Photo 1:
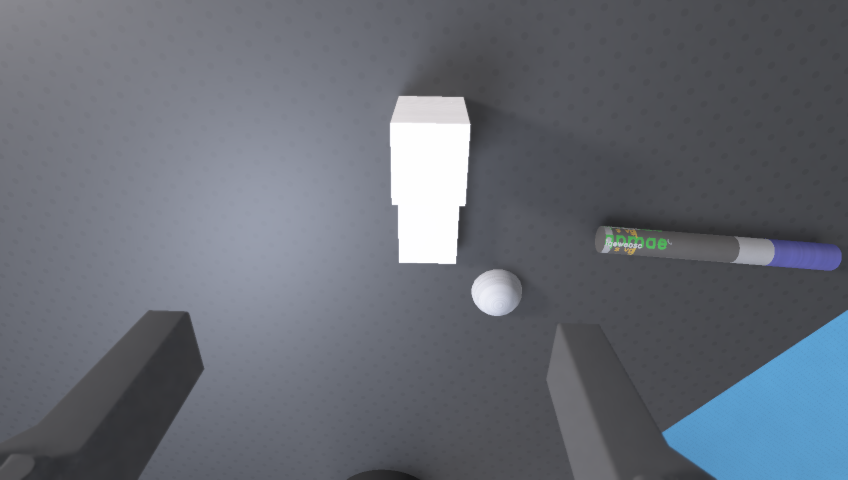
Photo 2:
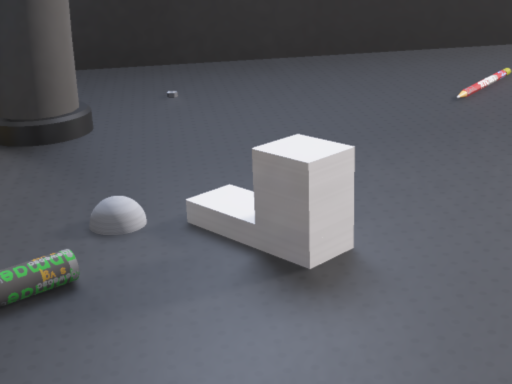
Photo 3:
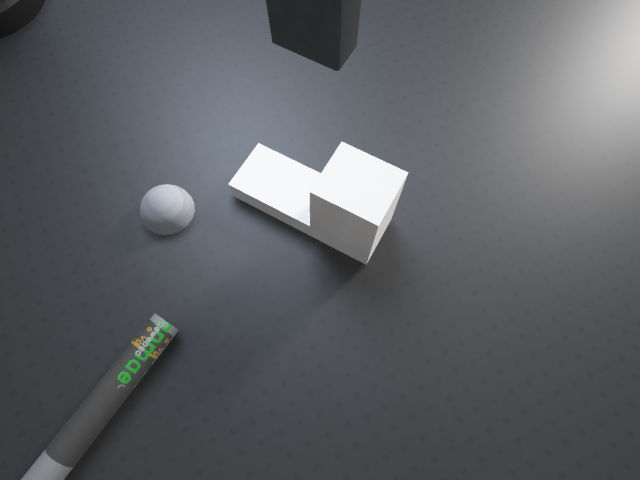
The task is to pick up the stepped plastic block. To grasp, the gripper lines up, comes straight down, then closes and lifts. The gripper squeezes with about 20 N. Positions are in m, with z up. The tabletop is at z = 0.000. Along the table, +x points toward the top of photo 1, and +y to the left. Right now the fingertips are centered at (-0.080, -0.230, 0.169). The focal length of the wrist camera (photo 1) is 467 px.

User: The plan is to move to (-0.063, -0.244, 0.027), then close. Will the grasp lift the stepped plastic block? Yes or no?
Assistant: Yes
